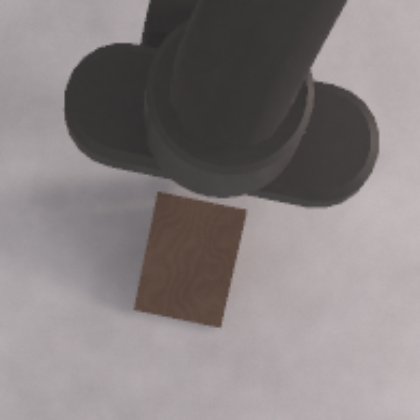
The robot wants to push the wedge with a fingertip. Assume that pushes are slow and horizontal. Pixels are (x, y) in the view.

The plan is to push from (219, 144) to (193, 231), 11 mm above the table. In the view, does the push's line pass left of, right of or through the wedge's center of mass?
Through it

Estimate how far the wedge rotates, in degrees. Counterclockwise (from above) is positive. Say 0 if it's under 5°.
0
